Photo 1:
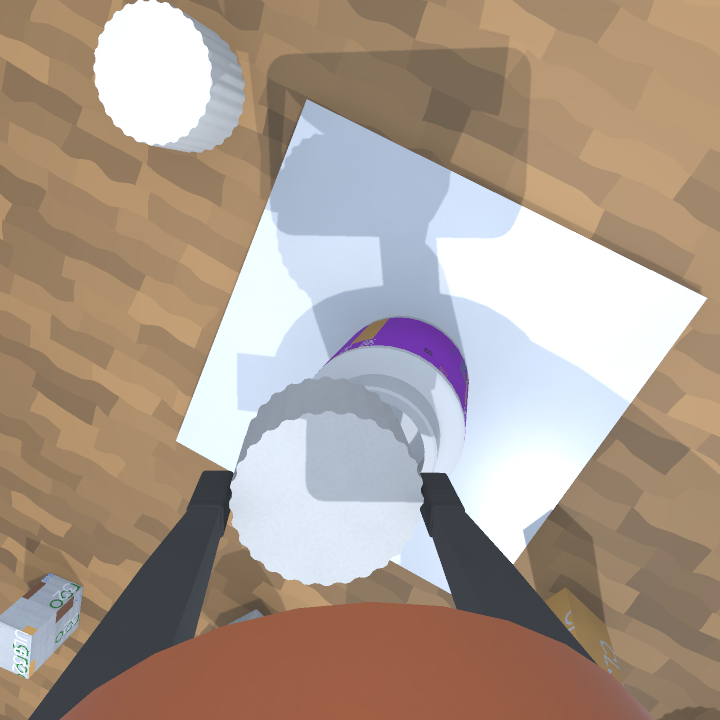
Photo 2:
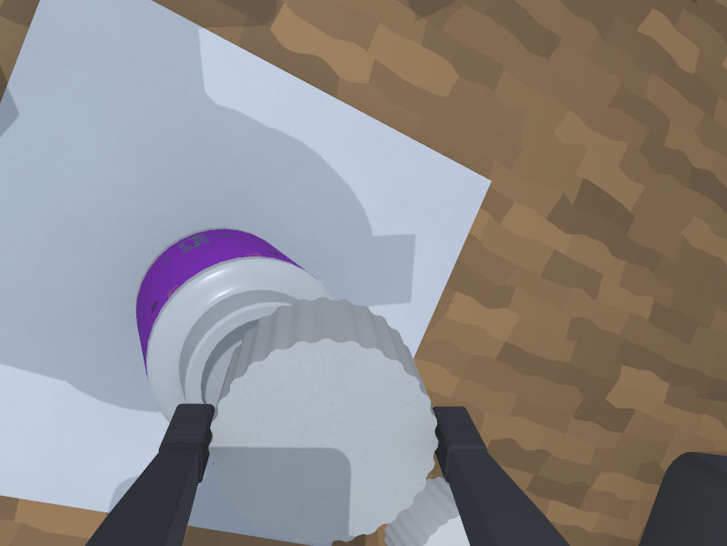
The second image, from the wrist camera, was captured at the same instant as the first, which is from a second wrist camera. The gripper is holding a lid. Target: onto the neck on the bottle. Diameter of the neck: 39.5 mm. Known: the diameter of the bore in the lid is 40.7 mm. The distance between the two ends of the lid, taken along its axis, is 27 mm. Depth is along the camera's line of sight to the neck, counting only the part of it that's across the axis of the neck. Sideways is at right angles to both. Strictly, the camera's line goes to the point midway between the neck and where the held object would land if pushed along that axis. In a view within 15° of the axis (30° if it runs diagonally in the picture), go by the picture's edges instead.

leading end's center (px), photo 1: (325, 453)
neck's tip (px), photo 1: (369, 450)
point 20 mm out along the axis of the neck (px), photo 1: (354, 483)
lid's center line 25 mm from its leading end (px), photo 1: (327, 498)
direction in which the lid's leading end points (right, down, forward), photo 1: [-0.09, -0.26, 0.96]
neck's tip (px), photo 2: (268, 380)
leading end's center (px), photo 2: (322, 388)
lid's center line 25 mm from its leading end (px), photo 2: (325, 441)
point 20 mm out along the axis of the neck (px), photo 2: (290, 415)
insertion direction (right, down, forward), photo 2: [-0.38, -0.22, 0.90]
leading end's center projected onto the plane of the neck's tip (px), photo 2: (313, 377)
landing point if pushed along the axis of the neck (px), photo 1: (331, 443)
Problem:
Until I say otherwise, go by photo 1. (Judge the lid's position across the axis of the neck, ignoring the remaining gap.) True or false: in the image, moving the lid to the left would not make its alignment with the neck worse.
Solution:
False
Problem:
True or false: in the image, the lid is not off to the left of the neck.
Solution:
False
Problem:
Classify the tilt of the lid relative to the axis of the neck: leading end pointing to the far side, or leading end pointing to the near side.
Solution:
far side
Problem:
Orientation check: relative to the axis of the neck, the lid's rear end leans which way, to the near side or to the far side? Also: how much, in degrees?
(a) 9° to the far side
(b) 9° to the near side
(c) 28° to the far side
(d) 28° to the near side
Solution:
b
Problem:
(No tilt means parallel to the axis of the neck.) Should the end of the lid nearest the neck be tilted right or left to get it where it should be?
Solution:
right
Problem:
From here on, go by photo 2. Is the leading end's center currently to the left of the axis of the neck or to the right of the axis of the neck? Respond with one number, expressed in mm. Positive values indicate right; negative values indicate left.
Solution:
12
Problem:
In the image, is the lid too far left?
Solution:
No
